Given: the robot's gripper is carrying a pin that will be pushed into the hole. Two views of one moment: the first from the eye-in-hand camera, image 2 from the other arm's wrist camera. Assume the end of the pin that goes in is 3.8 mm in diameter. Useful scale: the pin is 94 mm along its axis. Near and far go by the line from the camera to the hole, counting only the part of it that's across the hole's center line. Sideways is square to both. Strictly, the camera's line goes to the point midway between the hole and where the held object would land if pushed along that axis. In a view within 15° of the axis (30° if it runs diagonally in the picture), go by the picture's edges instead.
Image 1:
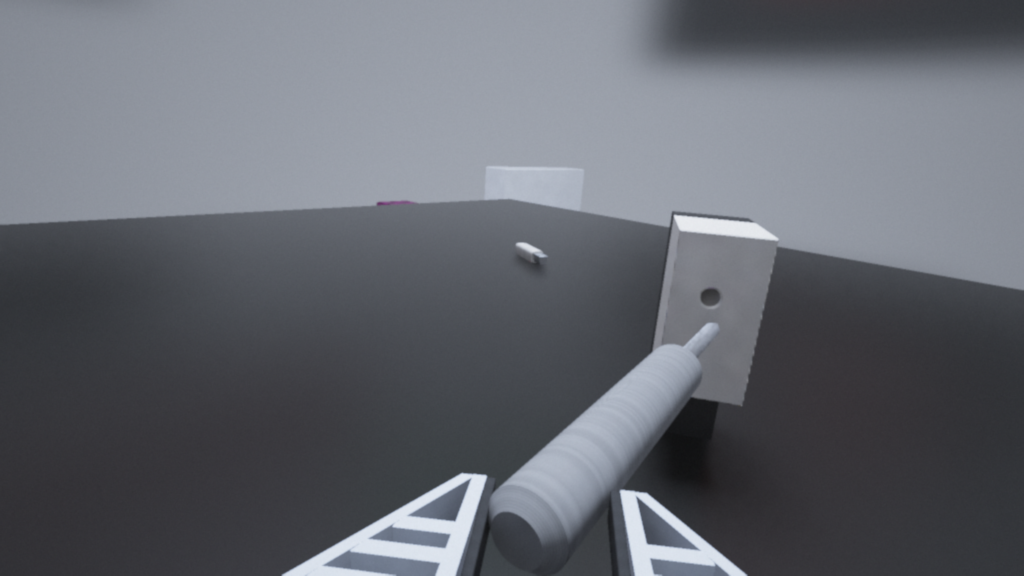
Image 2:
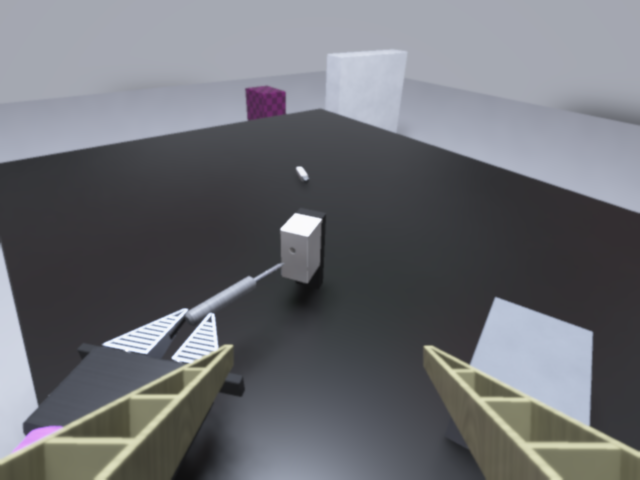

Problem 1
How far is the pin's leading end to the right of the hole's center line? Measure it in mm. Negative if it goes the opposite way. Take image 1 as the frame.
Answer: -1.1
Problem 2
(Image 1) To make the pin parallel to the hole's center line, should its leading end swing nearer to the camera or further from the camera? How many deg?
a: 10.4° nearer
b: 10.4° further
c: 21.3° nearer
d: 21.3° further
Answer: a
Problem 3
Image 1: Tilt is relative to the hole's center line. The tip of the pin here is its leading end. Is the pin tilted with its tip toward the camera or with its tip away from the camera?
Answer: It's tilted 10.4° with its tip away from the camera.
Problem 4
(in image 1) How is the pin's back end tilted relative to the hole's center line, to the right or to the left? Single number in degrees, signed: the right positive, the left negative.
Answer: -17.1
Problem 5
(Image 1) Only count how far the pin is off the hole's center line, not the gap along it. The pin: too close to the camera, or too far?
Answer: Too far
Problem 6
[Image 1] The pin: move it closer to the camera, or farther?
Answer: Closer
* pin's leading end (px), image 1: (716, 324)
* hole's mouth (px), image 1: (710, 298)
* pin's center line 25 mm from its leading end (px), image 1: (690, 353)
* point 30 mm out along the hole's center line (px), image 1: (725, 333)
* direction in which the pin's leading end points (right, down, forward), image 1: [0.56, -0.20, 0.80]
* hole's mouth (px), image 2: (292, 250)
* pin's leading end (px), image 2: (284, 263)
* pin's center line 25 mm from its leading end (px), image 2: (262, 276)
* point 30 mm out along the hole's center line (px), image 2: (277, 269)
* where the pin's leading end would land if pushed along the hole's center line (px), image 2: (292, 252)
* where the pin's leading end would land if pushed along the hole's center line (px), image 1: (709, 304)
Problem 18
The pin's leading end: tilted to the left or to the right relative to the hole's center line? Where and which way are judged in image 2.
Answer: right
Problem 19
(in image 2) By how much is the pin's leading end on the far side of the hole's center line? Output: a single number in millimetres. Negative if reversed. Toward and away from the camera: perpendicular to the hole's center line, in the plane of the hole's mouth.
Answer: +1.9
